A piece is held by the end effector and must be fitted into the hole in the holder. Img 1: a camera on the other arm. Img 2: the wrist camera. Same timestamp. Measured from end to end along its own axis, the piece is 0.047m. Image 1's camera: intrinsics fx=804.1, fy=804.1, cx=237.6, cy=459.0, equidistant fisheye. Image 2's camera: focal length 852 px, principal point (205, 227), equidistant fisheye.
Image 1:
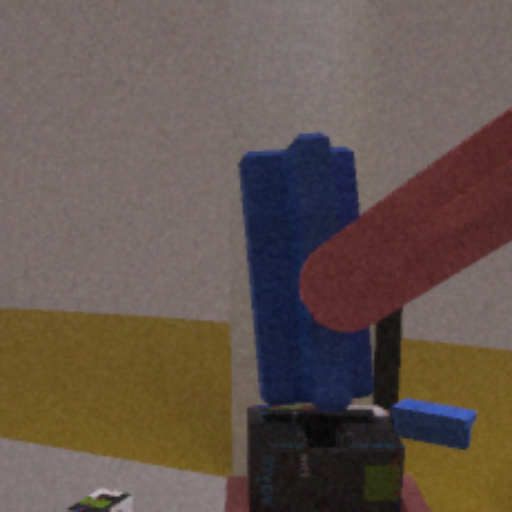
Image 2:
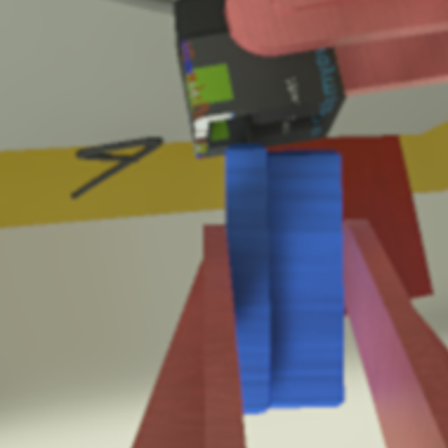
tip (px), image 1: (324, 404)
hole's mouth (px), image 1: (321, 426)
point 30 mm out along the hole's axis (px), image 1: (325, 262)
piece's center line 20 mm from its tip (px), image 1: (314, 292)
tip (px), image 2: (283, 152)
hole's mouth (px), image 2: (266, 129)
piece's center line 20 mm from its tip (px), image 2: (285, 260)
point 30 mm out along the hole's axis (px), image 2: (298, 288)
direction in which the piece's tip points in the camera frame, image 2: [-0.01, -1.00, 0.09]
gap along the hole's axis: 4.8 mm
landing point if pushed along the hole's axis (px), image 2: (278, 127)
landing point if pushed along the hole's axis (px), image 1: (323, 430)
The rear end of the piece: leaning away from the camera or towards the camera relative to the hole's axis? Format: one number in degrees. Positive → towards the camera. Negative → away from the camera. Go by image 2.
-4
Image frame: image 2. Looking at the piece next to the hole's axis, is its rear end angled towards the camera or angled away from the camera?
away
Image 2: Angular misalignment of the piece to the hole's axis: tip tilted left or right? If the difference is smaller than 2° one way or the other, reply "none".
right
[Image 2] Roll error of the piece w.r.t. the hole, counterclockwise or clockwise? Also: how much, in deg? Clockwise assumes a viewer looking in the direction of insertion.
6° counterclockwise
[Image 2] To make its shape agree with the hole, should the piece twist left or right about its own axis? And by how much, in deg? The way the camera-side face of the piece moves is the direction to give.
6° right
